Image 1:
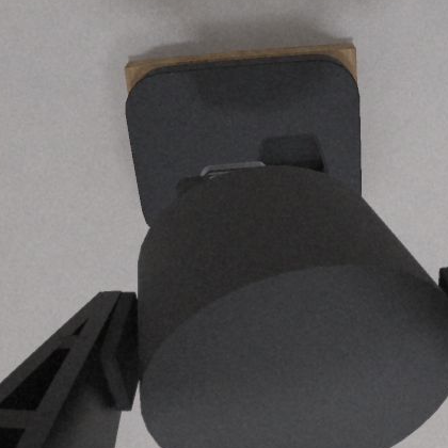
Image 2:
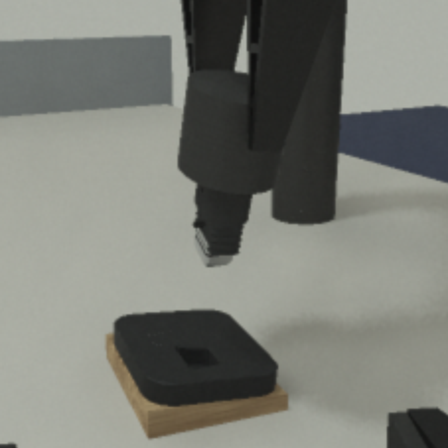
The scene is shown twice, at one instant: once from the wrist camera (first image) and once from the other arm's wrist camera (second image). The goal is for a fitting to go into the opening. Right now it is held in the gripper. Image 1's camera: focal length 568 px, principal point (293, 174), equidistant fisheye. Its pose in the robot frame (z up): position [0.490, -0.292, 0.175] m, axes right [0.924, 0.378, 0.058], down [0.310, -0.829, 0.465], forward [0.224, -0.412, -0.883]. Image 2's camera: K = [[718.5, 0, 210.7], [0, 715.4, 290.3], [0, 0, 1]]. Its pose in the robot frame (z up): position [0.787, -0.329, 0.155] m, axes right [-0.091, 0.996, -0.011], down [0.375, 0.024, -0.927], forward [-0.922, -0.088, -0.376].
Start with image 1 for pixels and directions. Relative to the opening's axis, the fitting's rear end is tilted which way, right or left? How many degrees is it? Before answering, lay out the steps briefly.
Leading end at (233, 185)
50 mm back along its center line: (278, 303)
If it were straight, that would be at (220, 309)
The difference has a component of 58.5 px right
At about 6.23 px/mm, that's 58.5 / 6.23 = 9.4 mm
Its rear end leans asin(9.4 / 50) = 11° that way, so its leading end points left
Answer: right, 11 degrees
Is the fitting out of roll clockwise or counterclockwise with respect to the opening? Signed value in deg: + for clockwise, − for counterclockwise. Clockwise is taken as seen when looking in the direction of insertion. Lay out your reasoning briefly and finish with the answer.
Across its leading end, its midline runs from (197, 188) to (268, 182)
Matched to the opening, that would run from (197, 190) to (268, 180)
So it's rolled about 4° clockwise
Answer: 4
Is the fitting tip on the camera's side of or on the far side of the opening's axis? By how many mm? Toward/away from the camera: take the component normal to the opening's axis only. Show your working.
Image 1: leading end at (233, 185), opening at (290, 158)
Image 2: leading end at (213, 256), opening at (199, 355)
Let g be the gap along the axis, d the offset away from image 1's camera, and s the offset to the right in image 1
s ≈ -15.5 mm
In image 1 it looks 4.5 mm out along the axis: 0.36 g + 0.93 d + 0.12 s = 4.5
In image 2 it looks 41.1 mm out along the axis: 0.9 g - 0.13 d - 0.41 s = 41.1
Solving: g = 37.5 mm, d = -7.7 mm
Answer: camera's side, 7.7 mm
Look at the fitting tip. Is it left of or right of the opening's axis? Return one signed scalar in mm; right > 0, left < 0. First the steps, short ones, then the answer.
Leading end at (233, 185), opening at (290, 158)
Gap along the axis ≈ 37.4 mm
Pushed straight in, it lands at (239, 135)
Its miss has a component of 51.3 px left
Scale that way ≈ 3.31 px/mm
Offset = 51.3 / 3.31 = 15.5 mm
Answer: -15.5
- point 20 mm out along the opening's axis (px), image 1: (294, 184)
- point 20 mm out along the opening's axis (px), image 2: (202, 310)
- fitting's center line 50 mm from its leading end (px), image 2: (231, 141)
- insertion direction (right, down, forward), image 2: [-0.08, 0.94, 0.34]
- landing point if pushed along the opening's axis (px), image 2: (206, 339)
